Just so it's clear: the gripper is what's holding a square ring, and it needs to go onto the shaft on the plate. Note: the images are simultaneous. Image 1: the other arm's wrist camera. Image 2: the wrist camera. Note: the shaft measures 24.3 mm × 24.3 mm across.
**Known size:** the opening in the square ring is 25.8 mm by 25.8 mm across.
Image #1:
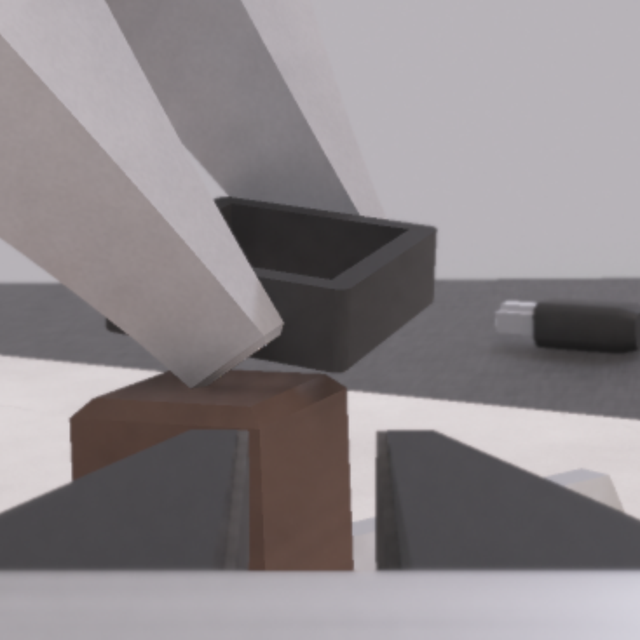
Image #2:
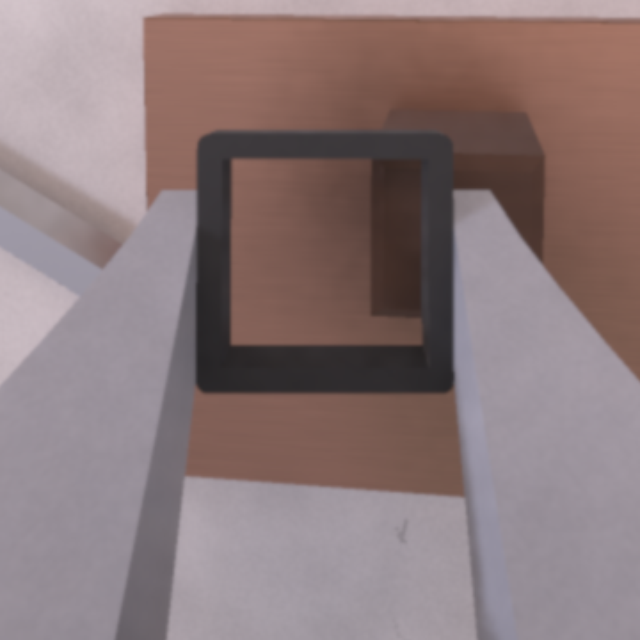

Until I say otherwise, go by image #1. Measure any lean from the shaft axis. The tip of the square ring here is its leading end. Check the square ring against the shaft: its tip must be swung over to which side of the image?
Right
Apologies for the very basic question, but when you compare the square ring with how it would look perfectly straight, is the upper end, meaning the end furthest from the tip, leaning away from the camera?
No
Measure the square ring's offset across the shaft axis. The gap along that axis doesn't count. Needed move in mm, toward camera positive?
15.5 mm
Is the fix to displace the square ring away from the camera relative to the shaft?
No
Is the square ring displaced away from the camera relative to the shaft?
Yes
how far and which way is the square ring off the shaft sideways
8.1 mm right
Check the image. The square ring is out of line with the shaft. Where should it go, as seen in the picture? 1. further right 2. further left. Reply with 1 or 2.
2
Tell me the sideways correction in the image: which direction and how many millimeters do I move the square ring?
Left, 8.1 mm
